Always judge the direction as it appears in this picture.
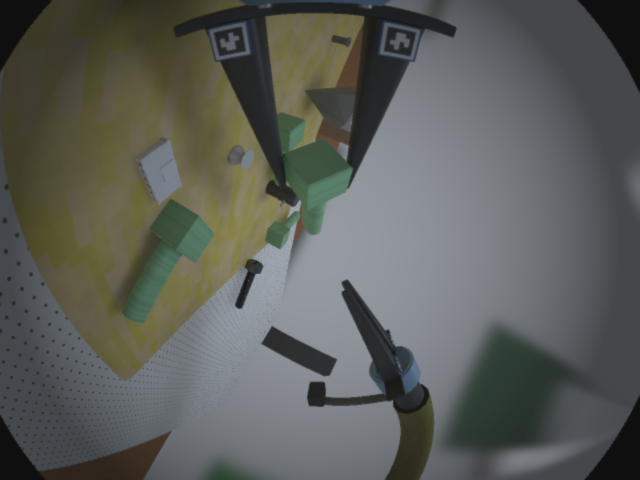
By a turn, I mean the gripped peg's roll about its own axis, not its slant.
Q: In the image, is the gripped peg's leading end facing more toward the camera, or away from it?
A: away
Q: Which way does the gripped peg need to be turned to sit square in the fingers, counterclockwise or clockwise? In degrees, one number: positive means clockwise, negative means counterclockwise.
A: 31
